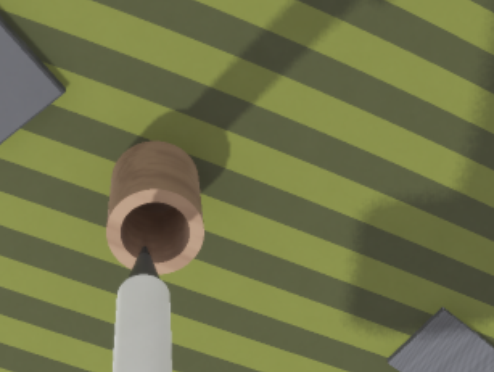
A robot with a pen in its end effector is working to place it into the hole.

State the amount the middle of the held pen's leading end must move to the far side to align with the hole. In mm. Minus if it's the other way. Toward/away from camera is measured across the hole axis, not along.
-1
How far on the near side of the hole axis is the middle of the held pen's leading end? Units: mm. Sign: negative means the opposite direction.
-1
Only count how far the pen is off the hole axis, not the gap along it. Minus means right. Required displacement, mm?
-2 mm
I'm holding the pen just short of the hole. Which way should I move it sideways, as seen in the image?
Right.
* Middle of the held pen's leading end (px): [144, 247]
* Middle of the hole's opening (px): [155, 233]
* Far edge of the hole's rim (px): [154, 263]
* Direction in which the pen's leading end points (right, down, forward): [-0.01, -0.54, 0.84]
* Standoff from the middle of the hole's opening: 6 mm
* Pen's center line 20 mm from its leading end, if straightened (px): [143, 296]
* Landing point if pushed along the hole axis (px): [144, 235]
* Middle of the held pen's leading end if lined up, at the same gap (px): [155, 245]
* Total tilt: 0.1 degrees
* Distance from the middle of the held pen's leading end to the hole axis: 2 mm
